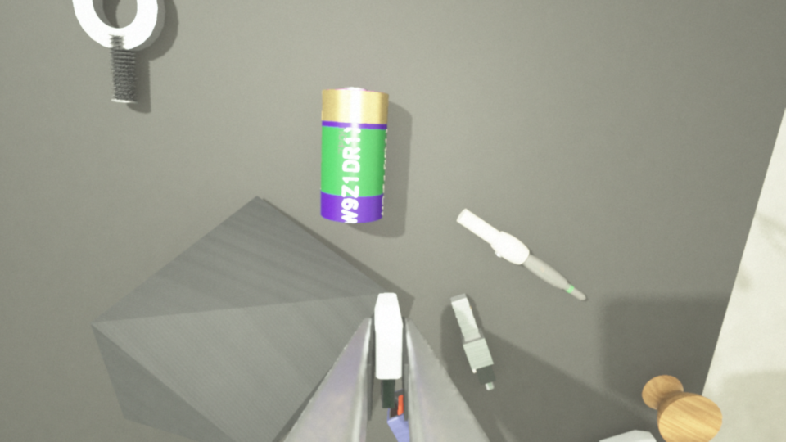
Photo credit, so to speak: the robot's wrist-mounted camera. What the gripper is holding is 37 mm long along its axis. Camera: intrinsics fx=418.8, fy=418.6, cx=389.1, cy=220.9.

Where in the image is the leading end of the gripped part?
(387, 398)
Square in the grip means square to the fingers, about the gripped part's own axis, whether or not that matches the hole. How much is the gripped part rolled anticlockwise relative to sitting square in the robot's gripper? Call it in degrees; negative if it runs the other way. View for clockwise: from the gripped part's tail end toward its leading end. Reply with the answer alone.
3
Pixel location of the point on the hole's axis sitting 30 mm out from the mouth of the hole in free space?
(357, 334)
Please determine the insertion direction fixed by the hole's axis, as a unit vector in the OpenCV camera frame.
[0.45, 0.87, 0.19]
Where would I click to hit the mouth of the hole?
(397, 403)
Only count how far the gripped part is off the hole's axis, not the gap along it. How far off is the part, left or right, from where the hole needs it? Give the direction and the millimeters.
2 mm left
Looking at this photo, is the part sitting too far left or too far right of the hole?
It's sitting too far left.
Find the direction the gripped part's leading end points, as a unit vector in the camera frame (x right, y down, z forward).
[-0.01, 0.99, 0.17]
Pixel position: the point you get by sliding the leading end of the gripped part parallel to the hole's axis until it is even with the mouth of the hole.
(392, 406)
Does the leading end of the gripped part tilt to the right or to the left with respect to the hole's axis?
left
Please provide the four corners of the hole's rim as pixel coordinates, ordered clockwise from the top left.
(391, 394), (403, 389), (403, 412), (389, 418)
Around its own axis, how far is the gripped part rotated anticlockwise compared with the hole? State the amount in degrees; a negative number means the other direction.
7
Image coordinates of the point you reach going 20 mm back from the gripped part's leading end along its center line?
(387, 345)
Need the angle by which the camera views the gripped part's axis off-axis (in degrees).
57
